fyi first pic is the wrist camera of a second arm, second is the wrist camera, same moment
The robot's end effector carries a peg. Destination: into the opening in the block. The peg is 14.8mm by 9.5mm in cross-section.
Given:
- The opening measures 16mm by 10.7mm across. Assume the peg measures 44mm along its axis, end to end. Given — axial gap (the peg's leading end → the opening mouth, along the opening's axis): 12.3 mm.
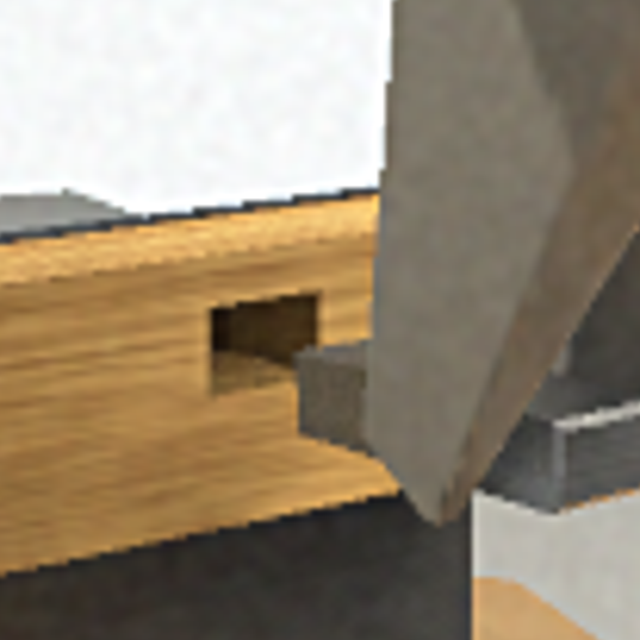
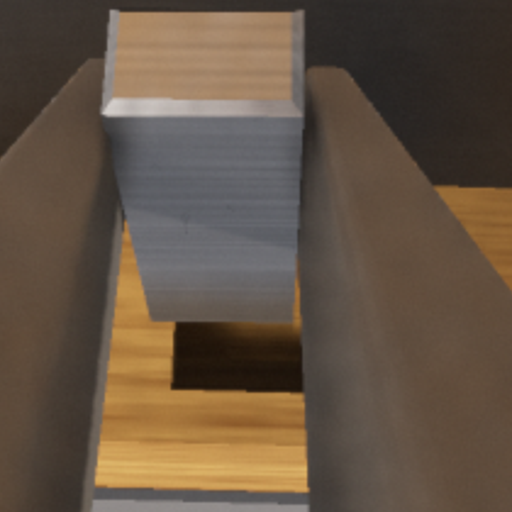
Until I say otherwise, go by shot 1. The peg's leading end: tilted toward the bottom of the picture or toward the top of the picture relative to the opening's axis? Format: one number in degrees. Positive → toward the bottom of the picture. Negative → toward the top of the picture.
+1

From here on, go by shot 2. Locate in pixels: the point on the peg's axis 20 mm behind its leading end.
(216, 198)

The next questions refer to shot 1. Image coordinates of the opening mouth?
(265, 343)

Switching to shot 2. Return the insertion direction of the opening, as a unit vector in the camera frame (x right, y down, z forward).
[-0.04, 0.48, 0.88]

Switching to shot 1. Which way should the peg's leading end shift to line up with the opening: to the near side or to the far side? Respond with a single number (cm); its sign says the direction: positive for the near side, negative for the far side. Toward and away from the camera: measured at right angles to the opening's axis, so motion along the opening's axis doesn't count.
+0.3

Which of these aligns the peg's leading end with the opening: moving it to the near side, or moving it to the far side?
Near side

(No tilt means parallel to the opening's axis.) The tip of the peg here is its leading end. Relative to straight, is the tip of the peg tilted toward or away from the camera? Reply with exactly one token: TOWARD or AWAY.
TOWARD

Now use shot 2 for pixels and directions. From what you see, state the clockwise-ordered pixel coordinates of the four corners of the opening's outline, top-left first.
(175, 300), (312, 304), (313, 393), (170, 389)

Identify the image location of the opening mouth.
(243, 346)

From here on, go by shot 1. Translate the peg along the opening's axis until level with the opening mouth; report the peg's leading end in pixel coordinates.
(284, 363)

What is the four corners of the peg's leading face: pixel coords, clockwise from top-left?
(297, 356), (387, 340), (387, 405), (298, 423)

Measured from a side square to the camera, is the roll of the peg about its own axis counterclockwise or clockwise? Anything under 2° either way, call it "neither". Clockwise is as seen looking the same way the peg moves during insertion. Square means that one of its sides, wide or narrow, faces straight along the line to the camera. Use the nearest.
Counterclockwise

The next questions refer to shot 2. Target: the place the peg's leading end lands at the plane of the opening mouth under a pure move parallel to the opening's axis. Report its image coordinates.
(220, 323)

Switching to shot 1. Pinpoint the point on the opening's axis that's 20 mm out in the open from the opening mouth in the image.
(363, 373)

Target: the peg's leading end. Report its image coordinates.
(343, 381)

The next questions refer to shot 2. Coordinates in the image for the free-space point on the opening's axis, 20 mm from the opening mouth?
(251, 279)

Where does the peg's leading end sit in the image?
(223, 282)

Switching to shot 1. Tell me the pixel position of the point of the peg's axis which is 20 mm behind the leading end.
(456, 414)

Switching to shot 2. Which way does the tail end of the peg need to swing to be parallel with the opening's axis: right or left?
Right

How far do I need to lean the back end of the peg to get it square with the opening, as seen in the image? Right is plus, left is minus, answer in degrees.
3°

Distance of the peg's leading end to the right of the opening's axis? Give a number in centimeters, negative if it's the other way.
-0.3

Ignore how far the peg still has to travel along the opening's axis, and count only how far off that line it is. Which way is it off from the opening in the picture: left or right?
Left
